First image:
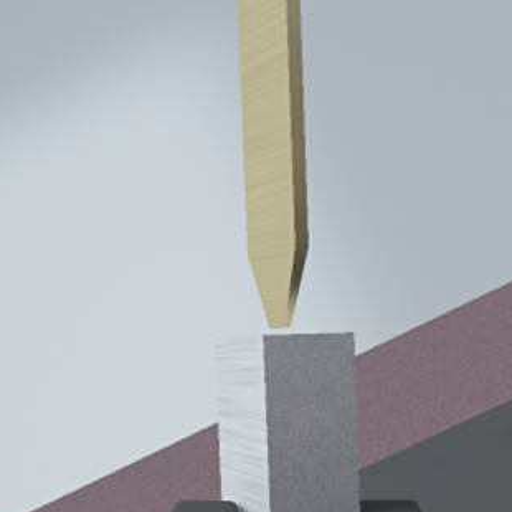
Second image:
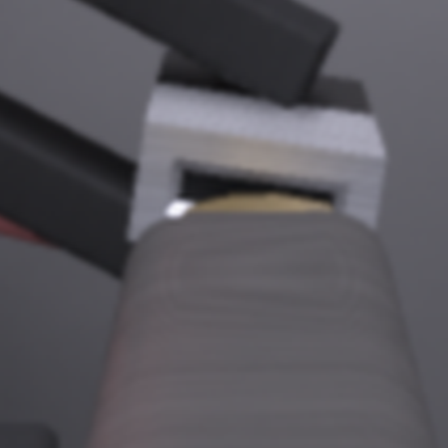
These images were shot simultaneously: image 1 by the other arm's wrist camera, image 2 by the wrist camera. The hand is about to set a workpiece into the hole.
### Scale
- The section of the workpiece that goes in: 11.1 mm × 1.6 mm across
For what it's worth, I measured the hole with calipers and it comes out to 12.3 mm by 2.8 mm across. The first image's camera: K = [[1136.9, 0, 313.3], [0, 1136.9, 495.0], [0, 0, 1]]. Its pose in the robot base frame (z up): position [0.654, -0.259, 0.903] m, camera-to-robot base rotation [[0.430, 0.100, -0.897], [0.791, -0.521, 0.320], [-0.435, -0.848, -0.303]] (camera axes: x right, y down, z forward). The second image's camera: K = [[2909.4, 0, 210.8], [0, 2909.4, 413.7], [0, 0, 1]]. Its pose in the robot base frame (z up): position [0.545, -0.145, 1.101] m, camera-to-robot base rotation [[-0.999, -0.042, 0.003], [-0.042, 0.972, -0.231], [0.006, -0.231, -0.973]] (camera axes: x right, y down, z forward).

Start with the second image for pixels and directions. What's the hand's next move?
Roll the workpiece 10° clockwise, as seen from its rear end. Then push it straight in.
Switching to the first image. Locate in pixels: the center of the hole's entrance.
(280, 335)
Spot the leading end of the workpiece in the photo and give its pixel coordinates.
(280, 328)
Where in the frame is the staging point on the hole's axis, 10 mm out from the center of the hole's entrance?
(276, 239)
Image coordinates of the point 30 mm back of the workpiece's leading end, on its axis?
(268, 33)
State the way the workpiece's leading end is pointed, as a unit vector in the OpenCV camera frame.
[0.03, 0.99, 0.13]
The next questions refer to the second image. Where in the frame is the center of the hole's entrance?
(256, 199)
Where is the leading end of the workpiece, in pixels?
(256, 200)
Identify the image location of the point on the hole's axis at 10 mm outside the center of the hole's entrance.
(257, 220)
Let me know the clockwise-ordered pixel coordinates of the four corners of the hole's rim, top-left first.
(182, 170), (336, 193), (331, 228), (176, 204)
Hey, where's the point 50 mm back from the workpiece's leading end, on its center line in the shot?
(258, 328)
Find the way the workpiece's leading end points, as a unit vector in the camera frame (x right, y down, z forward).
[0.01, -0.23, 0.97]
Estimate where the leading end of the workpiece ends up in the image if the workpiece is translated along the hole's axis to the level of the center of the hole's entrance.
(256, 199)
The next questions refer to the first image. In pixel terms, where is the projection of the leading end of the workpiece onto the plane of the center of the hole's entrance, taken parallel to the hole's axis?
(280, 335)
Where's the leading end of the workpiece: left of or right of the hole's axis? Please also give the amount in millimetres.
0 mm
